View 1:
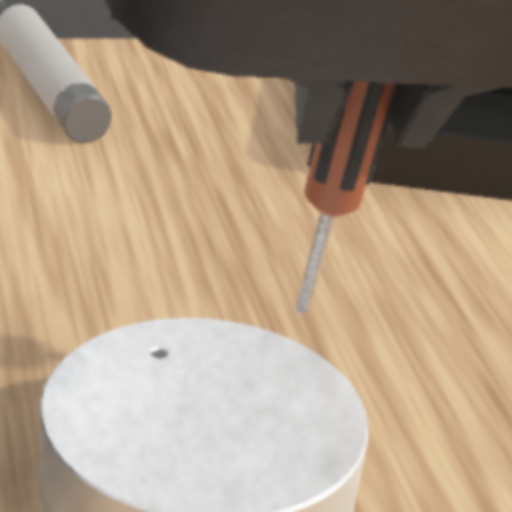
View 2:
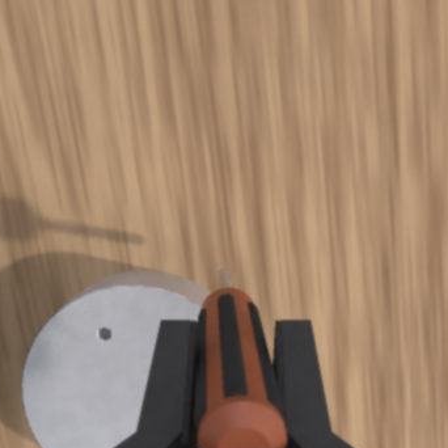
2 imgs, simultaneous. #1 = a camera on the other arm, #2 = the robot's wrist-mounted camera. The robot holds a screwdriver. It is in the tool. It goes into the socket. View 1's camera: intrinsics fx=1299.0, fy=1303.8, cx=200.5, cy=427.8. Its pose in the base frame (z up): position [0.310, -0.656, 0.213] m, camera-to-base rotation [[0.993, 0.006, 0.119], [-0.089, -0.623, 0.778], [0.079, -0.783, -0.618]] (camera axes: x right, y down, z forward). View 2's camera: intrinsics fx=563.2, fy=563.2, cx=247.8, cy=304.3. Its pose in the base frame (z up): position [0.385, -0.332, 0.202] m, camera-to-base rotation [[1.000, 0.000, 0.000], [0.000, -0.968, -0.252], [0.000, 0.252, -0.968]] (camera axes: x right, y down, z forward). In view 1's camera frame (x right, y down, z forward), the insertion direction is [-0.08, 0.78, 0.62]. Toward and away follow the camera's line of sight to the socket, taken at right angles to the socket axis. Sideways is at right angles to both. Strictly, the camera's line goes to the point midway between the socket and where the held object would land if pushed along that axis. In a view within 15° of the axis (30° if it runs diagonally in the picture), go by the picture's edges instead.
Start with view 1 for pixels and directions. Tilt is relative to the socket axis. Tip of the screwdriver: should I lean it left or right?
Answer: Right.

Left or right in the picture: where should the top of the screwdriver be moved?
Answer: Left

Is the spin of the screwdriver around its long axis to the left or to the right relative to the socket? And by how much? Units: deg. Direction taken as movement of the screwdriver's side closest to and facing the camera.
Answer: 0.0 degrees

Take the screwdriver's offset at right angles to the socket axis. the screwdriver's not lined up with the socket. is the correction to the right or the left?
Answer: to the left

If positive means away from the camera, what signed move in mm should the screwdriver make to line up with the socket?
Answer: -26.9 mm

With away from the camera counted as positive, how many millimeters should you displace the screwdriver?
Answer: -26.9 mm

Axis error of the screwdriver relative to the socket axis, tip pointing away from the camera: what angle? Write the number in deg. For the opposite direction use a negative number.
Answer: 4.8

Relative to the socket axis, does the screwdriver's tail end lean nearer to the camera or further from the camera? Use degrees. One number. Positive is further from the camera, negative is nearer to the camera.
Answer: -4.8
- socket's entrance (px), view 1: (159, 352)
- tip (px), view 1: (301, 309)
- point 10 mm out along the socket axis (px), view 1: (161, 319)
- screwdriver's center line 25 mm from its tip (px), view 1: (322, 233)
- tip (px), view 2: (223, 273)
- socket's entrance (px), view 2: (104, 334)
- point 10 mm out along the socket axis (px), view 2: (96, 343)
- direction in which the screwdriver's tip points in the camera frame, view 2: [-0.07, -0.34, 0.94]
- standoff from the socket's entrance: 0.3 mm
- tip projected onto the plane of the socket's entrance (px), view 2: (223, 273)
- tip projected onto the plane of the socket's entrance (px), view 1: (301, 310)
